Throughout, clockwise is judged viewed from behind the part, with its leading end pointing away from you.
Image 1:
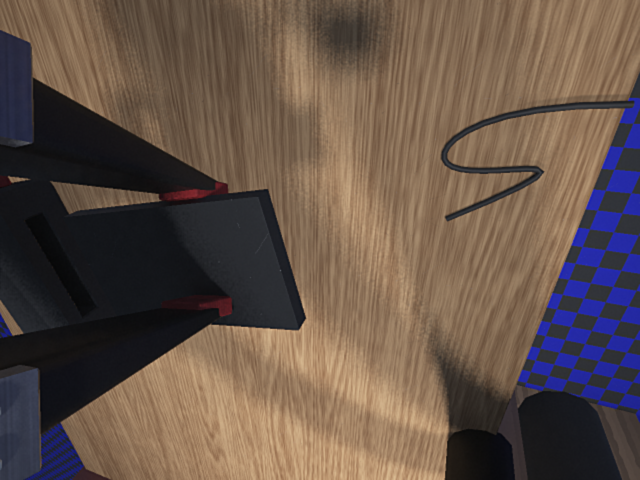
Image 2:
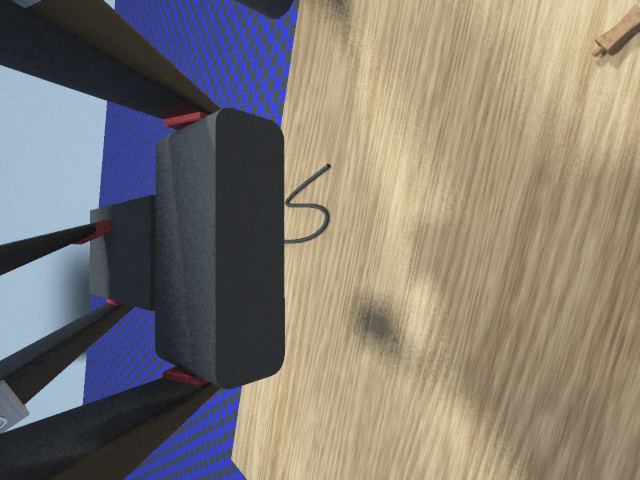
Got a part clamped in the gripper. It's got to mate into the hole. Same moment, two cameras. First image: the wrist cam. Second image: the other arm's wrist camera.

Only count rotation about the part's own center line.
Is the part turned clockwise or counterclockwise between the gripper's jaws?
counterclockwise

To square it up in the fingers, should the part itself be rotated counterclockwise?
no
